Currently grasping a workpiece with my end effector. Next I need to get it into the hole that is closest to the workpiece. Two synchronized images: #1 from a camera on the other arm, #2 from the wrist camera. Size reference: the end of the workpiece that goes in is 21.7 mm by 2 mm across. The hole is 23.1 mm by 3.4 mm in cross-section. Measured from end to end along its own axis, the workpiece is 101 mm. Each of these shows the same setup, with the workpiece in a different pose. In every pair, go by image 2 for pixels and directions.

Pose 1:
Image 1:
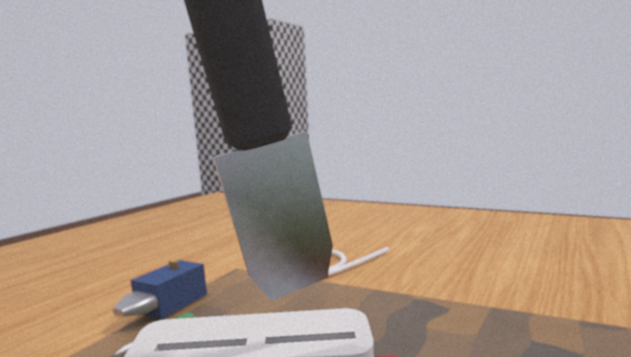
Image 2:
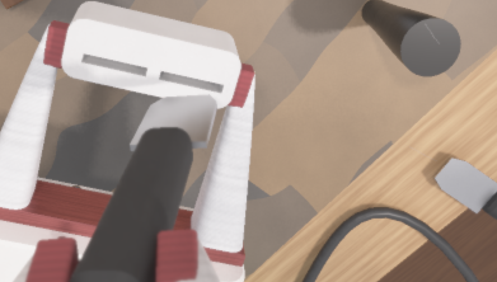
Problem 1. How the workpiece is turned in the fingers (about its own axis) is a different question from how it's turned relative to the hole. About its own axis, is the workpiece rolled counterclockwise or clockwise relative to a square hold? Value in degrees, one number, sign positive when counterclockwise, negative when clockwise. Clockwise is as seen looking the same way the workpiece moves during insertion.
+3
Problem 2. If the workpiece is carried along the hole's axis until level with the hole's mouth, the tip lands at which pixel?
(186, 80)
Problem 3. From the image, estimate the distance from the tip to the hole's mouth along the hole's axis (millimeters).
13.9 mm

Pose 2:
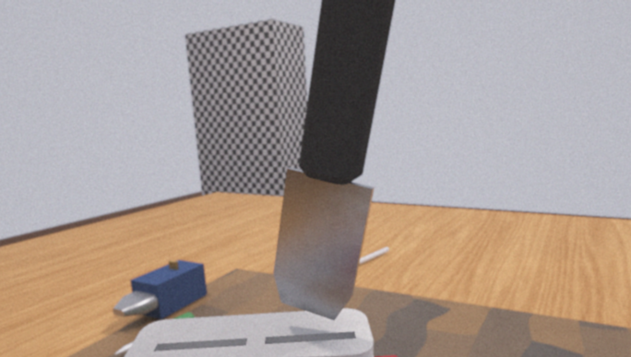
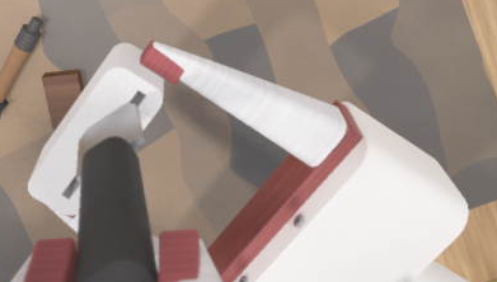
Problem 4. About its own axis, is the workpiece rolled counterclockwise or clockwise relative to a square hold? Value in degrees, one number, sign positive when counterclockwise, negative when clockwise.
+28
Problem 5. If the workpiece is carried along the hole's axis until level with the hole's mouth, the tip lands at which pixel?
(109, 109)
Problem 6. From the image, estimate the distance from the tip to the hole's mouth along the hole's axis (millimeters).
4.7 mm

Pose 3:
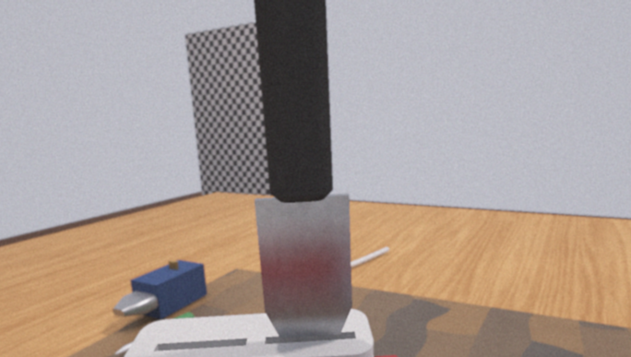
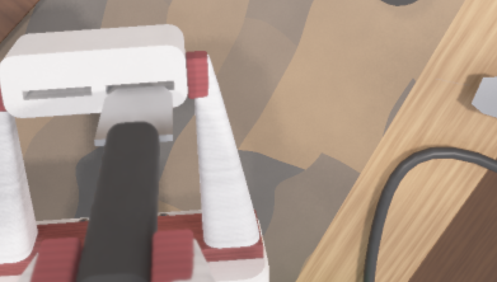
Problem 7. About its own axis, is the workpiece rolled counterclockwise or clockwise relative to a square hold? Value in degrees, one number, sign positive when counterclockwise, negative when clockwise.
0
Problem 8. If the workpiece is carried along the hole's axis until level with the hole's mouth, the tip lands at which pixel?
(140, 87)
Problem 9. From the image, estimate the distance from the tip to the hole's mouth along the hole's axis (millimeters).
0.7 mm
